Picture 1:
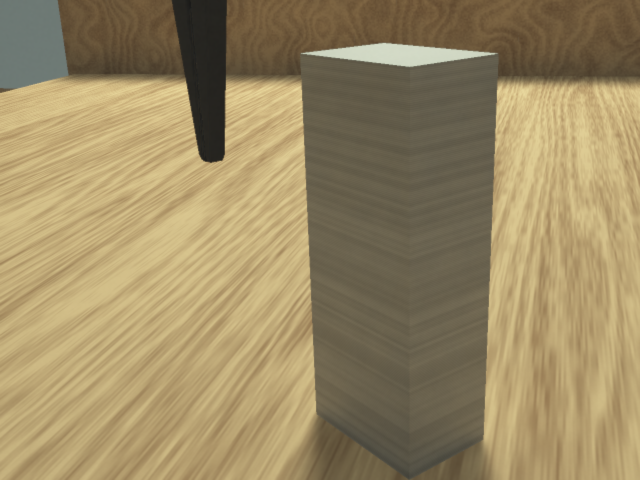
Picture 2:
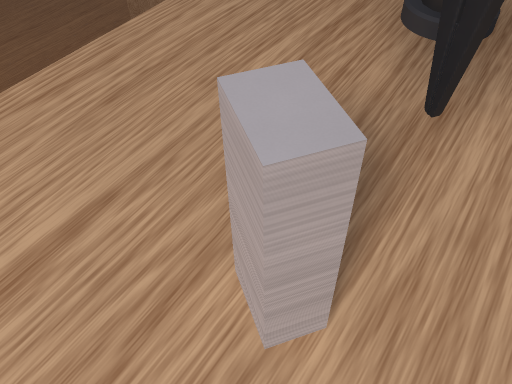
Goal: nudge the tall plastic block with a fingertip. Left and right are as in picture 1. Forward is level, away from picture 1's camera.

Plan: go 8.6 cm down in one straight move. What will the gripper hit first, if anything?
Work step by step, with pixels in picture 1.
Path of the gripper's tip: [212, 160] to [236, 446]
Height above the table: 10.7 cm to 2.0 cm
Nothing is in the way.
Answer: Nothing
